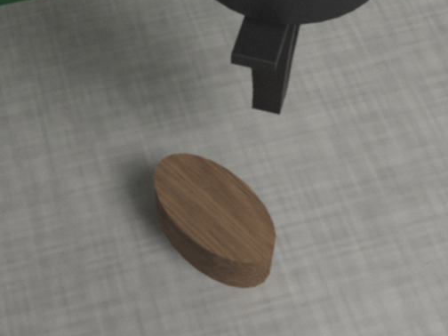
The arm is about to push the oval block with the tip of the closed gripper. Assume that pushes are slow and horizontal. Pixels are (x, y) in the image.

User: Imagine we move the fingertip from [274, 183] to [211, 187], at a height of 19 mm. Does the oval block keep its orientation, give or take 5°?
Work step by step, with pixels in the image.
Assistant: In the image, it goes mostly left.
The center of mass is at [213, 220]. Projected to the push's height, it's at [213, 215].
The push's line passes above the center of mass.
Pushing left, above the center of mass, turns it counterclockwise.
Answer: No.
